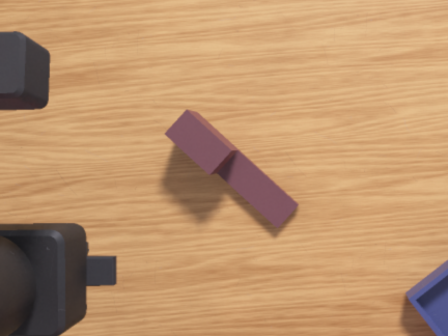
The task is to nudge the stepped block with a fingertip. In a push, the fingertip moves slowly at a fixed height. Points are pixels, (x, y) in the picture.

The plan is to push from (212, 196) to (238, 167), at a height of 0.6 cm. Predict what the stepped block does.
It slides, and turns counterclockwise by about 25° (seen from above).
